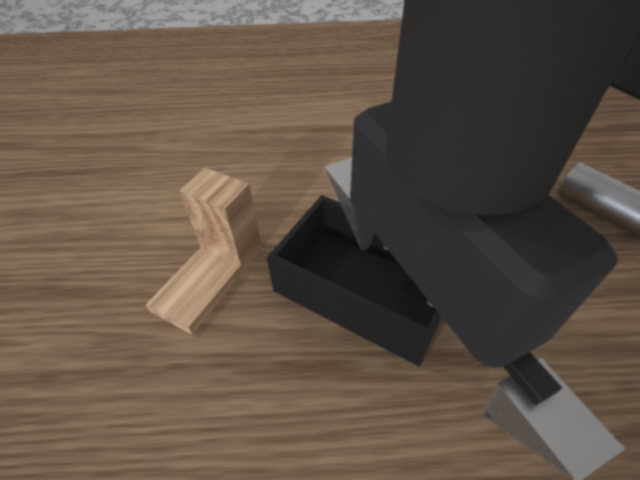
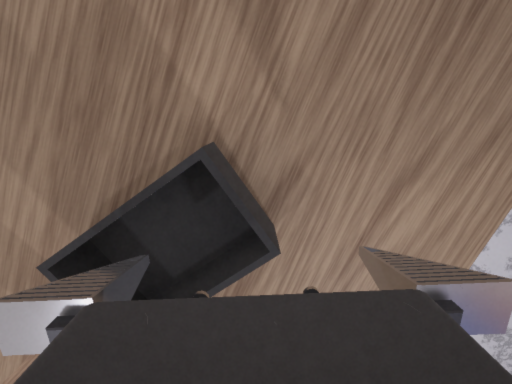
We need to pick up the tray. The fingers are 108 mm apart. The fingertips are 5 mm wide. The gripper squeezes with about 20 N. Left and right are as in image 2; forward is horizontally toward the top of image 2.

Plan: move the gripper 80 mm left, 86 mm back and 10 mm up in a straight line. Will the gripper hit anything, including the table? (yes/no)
yes
